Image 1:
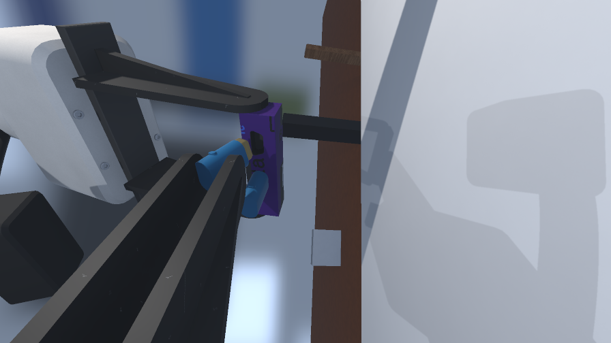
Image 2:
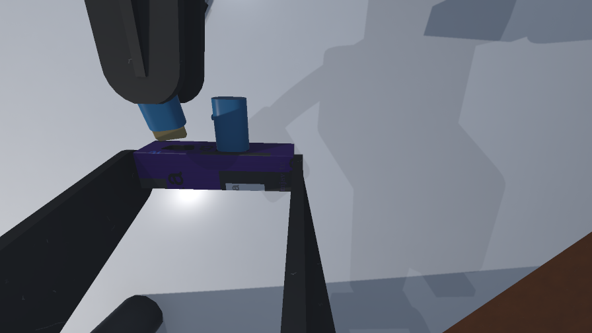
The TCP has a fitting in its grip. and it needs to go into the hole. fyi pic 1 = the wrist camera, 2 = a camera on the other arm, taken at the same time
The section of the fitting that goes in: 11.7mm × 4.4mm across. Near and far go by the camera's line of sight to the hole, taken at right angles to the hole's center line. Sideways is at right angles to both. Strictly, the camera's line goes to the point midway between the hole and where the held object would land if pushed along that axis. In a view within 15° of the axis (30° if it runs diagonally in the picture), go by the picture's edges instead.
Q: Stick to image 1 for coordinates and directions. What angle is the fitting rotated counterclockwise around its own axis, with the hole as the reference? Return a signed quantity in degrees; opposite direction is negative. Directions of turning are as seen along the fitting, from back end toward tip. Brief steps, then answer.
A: Across its tip, its midline runs from (244, 138) to (250, 157)
Matched to the hole, that would run from (246, 139) to (248, 157)
So it's rolled about 15° counterclockwise
=> +15
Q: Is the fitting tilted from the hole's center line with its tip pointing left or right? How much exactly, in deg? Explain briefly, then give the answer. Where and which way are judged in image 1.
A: Tip at (247, 148)
20 mm back along its center line: (216, 169)
If it were straight, that would be at (231, 173)
The difference has a component of 14.8 px left
At about 2.57 px/mm, that's 14.8 / 2.57 = 5.8 mm
Its back end leans asin(5.8 / 20) = 17° that way, so its tip points right
=> right, 17 degrees
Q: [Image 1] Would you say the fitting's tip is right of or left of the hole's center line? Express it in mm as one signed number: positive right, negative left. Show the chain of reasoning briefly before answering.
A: Tip at (247, 148), hole at (257, 143)
Gap along the axis ≈ 5.5 mm
Pushed straight in, it lands at (250, 142)
Its miss has a component of 6.0 px left
Scale that way ≈ 2.13 px/mm
Offset = 6.0 / 2.13 = 2.8 mm
=> -2.8
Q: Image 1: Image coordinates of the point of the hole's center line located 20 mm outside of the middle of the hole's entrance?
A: (243, 167)
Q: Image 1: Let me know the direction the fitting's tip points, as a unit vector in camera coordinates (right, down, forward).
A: [0.44, -0.50, 0.75]
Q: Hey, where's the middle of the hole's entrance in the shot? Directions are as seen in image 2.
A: (179, 147)
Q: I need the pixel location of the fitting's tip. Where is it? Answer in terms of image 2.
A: (173, 136)
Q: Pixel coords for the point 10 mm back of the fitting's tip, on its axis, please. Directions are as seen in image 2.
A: (164, 114)
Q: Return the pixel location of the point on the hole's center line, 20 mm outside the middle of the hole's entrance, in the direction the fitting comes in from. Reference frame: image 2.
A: (171, 98)
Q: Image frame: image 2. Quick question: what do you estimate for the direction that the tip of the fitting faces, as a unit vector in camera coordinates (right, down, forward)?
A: [-0.01, 0.74, 0.67]
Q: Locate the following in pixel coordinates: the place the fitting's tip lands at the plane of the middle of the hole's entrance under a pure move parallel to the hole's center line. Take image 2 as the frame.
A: (175, 149)
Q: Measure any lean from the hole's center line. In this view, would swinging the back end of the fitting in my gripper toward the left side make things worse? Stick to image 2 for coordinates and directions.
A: Yes
